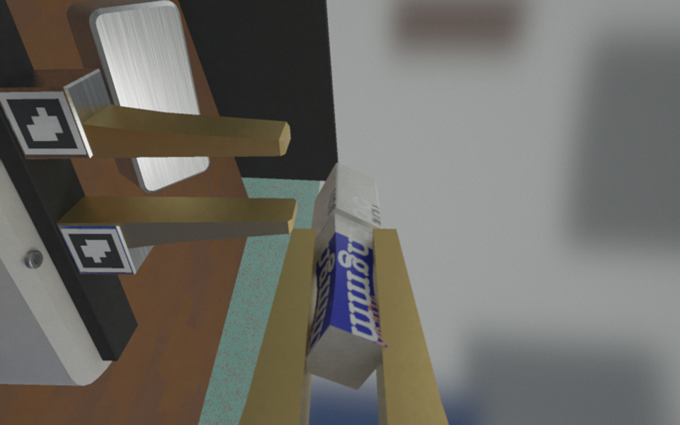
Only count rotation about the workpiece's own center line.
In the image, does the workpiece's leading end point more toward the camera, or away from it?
Away

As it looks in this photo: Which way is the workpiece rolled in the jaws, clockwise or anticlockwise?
Clockwise

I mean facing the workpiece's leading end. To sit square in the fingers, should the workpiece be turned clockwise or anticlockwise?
Clockwise

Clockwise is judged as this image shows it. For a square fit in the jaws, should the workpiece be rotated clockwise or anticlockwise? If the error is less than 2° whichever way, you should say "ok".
Anticlockwise
